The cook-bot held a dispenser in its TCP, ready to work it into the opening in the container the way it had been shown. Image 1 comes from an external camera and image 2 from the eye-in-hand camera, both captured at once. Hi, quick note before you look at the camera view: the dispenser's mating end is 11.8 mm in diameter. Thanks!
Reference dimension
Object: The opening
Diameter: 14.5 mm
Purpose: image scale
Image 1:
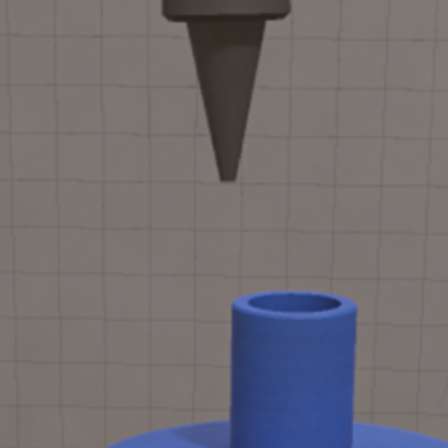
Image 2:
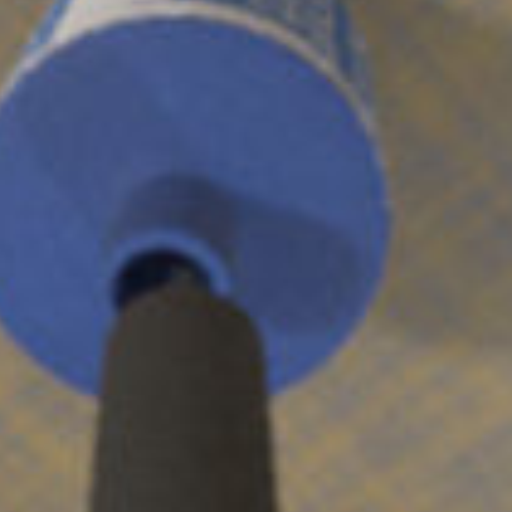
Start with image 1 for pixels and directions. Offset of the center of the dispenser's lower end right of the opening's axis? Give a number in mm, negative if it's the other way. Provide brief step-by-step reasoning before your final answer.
Tip at (228, 181), opening at (294, 302)
Gap along the axis ≈ 19.0 mm
Pushed straight in, it lands at (226, 309)
Its miss has a component of 68.0 px left
Scale that way ≈ 6.55 px/mm
Offset = 68.0 / 6.55 = 10.4 mm
Answer: -10.4

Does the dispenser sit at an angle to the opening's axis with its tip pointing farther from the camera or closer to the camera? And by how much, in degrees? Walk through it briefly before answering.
If it were straight, the dispenser would be seen about 82° from end-on
It's seen about 85° from end-on
Its tail end leans 85 - 82 = 3° farther from the camera, so its tip points closer to the camera
Answer: Closer, 3 degrees

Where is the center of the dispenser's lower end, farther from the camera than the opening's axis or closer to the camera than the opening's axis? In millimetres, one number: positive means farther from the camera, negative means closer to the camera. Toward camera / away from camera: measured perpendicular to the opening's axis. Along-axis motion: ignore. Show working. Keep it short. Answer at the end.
Image 1: tip at (228, 181), opening at (294, 302)
Image 2: tip at (184, 275), opening at (162, 295)
Let g be the gap along the axis, d the offset away from image 1's camera, and s the offset to the right in image 1
s ≈ -10.4 mm
In image 1 it looks 17.5 mm out along the axis: 0.98 g + 0.2 d = 17.5
In image 2 it looks 2.3 mm across the axis (right is positive): 0.78 d - 0.63 s = 2.3
Solving: g = 19.0 mm, d = -5.5 mm
Answer: -5.5
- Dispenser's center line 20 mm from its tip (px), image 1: (226, 39)
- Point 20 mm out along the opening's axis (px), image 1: (297, 170)
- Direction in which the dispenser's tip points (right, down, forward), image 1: [0.02, 0.94, 0.33]
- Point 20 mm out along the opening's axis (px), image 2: (152, 356)
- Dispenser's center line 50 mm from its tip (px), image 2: (183, 479)
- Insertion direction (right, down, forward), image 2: [0.06, -0.53, 0.85]
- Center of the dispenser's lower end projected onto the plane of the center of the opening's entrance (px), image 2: (192, 222)

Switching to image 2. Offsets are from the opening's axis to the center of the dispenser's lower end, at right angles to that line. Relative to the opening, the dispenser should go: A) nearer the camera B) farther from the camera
B
